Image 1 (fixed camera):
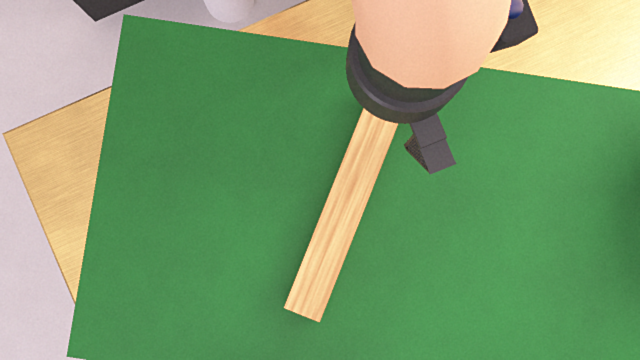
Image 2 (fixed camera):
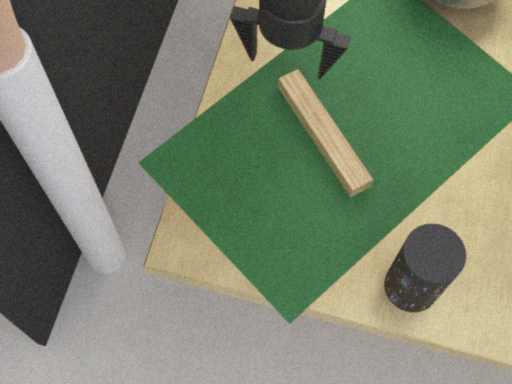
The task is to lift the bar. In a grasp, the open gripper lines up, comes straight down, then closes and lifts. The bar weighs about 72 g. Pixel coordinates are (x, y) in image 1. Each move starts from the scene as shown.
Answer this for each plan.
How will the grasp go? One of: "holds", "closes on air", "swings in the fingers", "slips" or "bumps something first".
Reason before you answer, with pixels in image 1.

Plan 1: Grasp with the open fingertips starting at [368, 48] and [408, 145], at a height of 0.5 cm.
Way in: clear.
The fingers overlap it by 1.7 cm from their tips.
They meet a corner or a slope.
That's too steep for friction to hold.
Answer: slips

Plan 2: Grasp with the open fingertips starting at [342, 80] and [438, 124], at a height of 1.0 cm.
Way in: clear.
The fingers overlap it by 1.1 cm from their tips.
Width at the pads: 3.0 cm
Once gripped, the pads press on it head-on.
Weight: about 72 g
Center of mass: [344, 206], 9.0 cm horizontally from the middle of where it's gripped
The pads can hold that.
Answer: holds

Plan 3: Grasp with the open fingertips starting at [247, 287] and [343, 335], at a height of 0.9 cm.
Way in: clear.
The fingers overlap it by 1.3 cm from their tips.
Width at the pads: 3.0 cm
Once gripped, the pads press on it head-on.
Weight: about 72 g
Center of mass: [344, 206], 9.1 cm horizontally from the middle of where it's gripped
The pads can hold that.
Answer: holds

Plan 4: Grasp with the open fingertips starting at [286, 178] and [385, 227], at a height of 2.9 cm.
Way in: clear.
Between the pads: nothing. They close 0.7 cm short of it.
Answer: closes on air

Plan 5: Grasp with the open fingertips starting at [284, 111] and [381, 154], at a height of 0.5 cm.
Way in: a finger hits the bar at [379, 160].
Answer: bumps something first

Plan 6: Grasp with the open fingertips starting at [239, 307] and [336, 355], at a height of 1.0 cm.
Way in: clear.
Between the pads: nothing. They close 0.9 cm to the side of it.
Answer: closes on air

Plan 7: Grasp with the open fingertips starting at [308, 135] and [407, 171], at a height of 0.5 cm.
Way in: clear.
The fingers overlap it by 1.6 cm from their tips.
Width at the pads: 2.9 cm
Once gripped, the pads press on it head-on.
Weight: about 72 g
Center of mass: [344, 206], 4.4 cm horizontally from the middle of where it's gripped
The pads can hold that.
Answer: holds

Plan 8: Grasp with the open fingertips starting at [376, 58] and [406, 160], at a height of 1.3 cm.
Way in: clear.
The fingers overlap it by 0.8 cm from their tips.
They meet a corner or a slope.
That's too steep for friction to hold.
Answer: slips
